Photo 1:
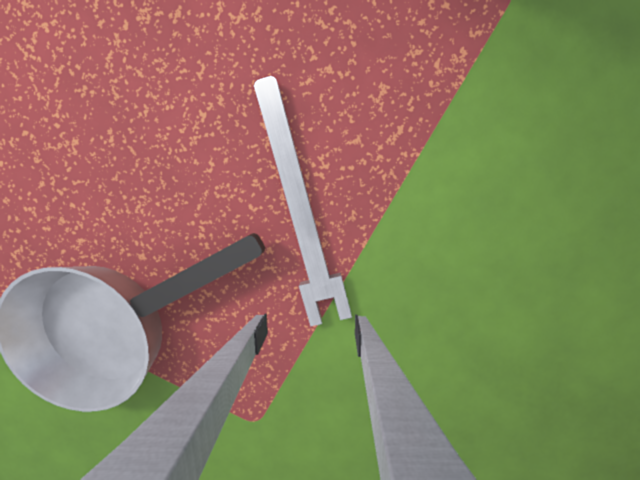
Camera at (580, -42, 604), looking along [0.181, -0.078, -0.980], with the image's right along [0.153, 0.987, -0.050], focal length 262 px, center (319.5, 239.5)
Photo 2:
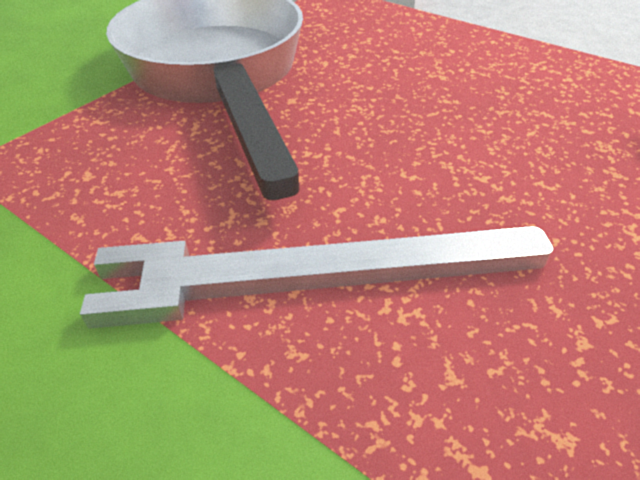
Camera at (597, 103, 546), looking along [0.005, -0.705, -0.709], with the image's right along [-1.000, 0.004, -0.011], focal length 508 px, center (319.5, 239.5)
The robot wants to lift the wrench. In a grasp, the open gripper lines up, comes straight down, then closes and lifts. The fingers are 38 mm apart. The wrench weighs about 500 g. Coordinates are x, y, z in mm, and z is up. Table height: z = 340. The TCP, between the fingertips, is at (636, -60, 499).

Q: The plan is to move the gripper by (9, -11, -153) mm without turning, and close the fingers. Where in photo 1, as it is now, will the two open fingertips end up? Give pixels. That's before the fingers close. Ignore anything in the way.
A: (295, 257) and (333, 257)

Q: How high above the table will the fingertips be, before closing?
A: 6 mm

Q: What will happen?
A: It swings in the fingers, since they grip too far from its center of mass.

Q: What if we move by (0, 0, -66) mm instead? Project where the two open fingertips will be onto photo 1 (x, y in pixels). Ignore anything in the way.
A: (291, 275) and (346, 275)

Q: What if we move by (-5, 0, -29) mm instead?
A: (279, 288) and (349, 288)
